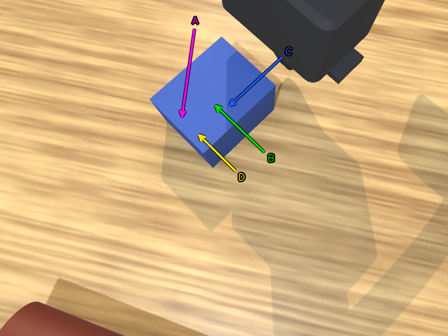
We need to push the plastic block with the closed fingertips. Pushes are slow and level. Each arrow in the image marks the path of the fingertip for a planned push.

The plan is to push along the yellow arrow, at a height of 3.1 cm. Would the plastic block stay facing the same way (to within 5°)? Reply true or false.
false
